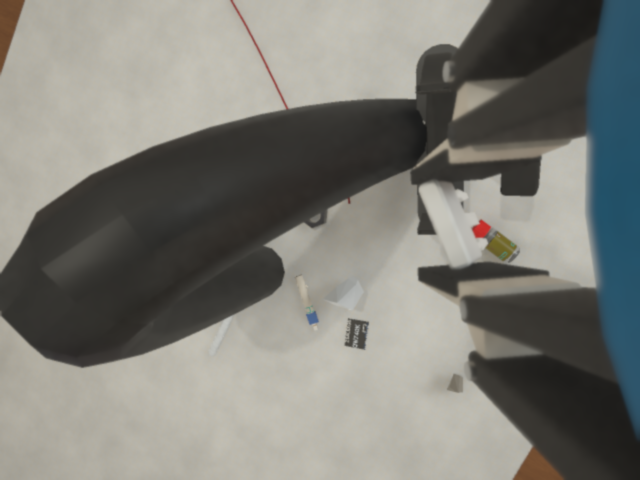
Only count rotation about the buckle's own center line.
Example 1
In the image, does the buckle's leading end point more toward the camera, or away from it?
away
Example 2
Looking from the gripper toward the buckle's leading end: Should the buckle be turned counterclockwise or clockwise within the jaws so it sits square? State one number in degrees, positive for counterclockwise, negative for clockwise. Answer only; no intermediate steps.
-18.0
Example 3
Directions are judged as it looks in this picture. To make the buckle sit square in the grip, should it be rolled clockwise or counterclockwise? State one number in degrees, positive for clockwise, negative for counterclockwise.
18.0
